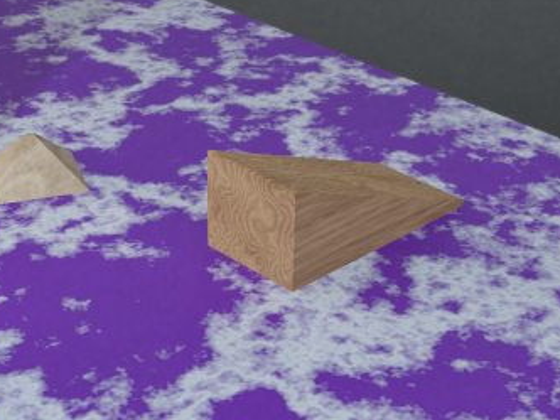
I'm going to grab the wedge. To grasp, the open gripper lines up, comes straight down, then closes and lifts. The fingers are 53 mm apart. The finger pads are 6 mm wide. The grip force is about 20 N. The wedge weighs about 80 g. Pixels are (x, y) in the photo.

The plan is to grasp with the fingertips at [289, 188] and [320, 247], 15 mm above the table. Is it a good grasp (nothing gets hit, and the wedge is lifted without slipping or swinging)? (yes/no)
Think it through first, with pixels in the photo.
Way in: a finger hits the wedge at [316, 193].
Answer: no
